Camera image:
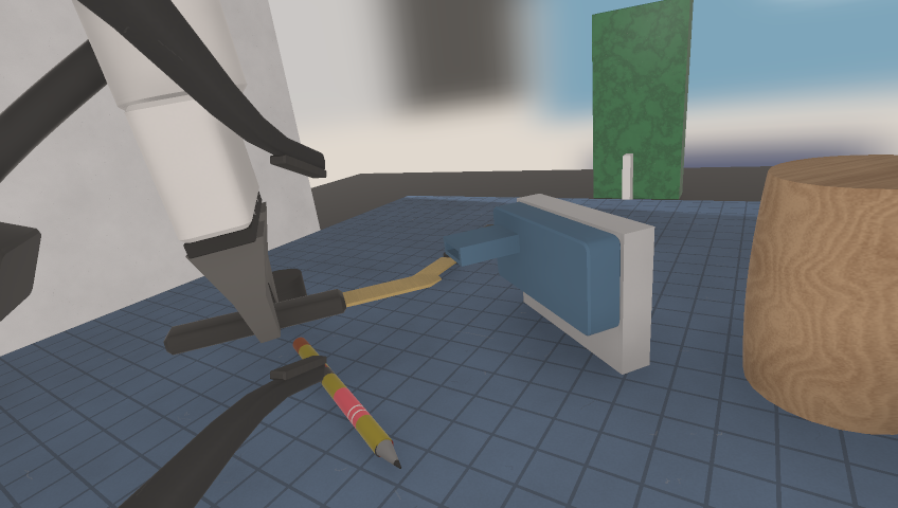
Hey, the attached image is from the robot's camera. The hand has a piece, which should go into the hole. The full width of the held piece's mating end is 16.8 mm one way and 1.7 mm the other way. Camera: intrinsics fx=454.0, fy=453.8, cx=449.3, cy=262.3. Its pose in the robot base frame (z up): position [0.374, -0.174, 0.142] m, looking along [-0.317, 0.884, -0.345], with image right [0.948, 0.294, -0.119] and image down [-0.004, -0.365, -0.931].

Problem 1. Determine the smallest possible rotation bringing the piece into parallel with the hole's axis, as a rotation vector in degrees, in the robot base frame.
[0, 0, 1]
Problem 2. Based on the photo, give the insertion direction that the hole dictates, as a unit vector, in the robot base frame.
[0.79, 0.61, 0.00]
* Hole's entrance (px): (452, 250)
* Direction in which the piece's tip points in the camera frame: [0.94, -0.22, 0.28]
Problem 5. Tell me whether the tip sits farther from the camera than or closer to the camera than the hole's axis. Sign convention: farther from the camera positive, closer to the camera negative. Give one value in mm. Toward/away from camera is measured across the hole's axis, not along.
11.8
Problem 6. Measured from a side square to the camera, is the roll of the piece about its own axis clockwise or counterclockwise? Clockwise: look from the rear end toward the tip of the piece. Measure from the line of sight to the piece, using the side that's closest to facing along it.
Clockwise
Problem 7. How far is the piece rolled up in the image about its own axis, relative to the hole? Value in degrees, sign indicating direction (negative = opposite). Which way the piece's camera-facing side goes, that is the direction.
0
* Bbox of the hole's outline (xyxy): [445, 241, 459, 260]
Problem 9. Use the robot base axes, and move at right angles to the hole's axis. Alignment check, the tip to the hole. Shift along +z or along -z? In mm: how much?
+z, 15.7 mm
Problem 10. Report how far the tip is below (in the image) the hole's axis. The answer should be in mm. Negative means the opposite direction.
12.2
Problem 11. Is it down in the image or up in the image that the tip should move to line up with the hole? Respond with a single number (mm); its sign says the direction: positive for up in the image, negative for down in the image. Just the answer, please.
12.2
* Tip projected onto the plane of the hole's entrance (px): (451, 274)
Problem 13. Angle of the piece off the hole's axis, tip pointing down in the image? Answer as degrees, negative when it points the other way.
1
